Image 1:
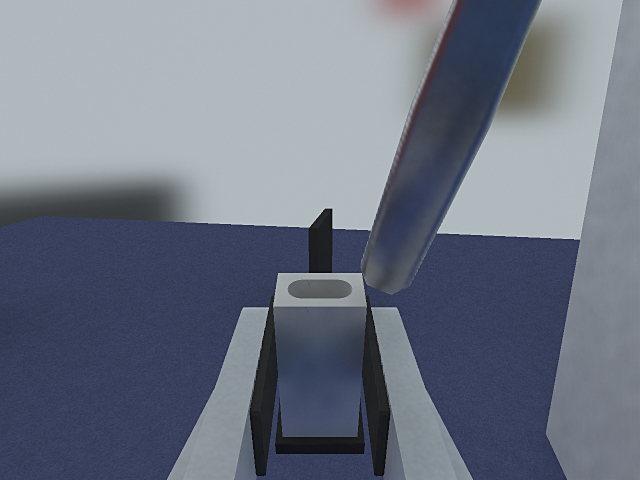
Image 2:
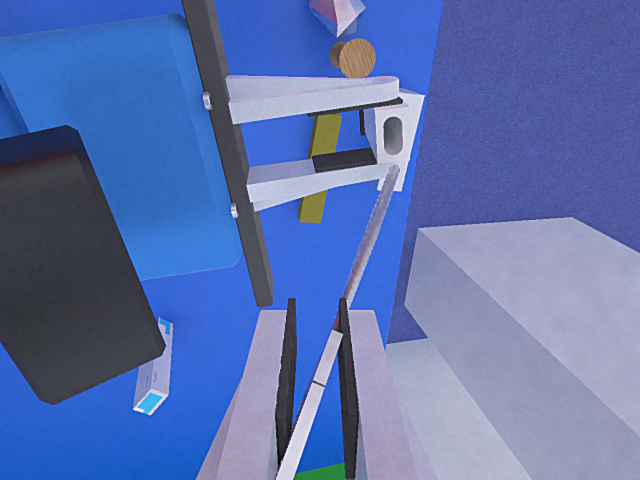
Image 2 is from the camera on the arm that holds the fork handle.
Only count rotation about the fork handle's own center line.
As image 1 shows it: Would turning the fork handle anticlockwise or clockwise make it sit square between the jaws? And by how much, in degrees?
anticlockwise, 14 degrees
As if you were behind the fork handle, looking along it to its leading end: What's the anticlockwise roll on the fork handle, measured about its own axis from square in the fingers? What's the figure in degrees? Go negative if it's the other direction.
-14
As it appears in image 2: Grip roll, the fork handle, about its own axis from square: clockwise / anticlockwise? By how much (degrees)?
clockwise, 14 degrees
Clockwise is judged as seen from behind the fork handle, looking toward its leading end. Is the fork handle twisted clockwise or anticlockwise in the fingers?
clockwise
